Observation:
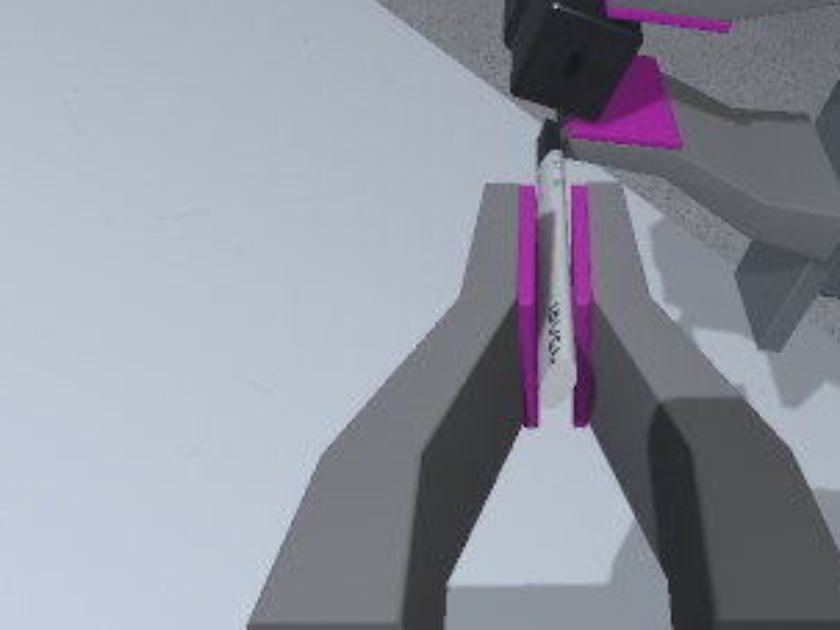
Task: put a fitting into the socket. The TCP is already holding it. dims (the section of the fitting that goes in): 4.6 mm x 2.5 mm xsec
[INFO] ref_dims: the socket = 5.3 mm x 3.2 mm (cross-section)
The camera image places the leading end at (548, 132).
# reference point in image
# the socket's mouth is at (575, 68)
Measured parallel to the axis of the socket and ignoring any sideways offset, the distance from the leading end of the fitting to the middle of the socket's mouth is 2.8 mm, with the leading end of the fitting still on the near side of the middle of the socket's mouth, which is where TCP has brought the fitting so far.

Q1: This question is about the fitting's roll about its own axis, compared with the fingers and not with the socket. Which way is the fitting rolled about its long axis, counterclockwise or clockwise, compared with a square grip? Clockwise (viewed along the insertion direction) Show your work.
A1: Across its leading end, its midline runs from (540, 129) to (555, 134)
Square in the fingers, that would run from (540, 132) to (556, 131)
So it's rolled about 21° clockwise
Answer: Clockwise
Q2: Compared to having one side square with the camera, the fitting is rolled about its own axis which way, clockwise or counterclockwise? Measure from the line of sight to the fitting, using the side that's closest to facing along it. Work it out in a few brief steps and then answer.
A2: Across its leading end, its midline runs from (540, 129) to (555, 134)
Square to the camera, that would run from (540, 132) to (556, 131)
So it's rolled about 22° clockwise
Answer: Clockwise
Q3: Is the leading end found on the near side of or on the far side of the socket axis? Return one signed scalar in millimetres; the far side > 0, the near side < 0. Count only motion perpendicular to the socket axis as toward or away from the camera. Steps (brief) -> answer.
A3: Leading end at (548, 132), socket at (575, 68)
Gap along the axis ≈ 2.8 mm
Pushed straight in, it lands at (547, 121)
Its miss has a component of 52.2 px to the far side
Scale that way ≈ 5.34 px/mm
Offset = 52.2 / 5.34 = 9.8 mm
Answer: 9.8
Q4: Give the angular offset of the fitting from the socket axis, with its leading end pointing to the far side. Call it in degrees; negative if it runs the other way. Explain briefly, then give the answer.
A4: If it were straight, the fitting would be seen about 38° from end-on
It's seen about 27° from end-on
Its tail end leans 38 - 27 = 11° to the near side, so its leading end points to the far side
Answer: 11
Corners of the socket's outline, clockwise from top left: (573, 50), (592, 57), (577, 84), (559, 78)
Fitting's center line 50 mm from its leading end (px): (555, 333)
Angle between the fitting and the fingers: 12 degrees
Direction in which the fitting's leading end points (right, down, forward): [-0.01, -0.57, 0.82]
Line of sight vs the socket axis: 34 degrees
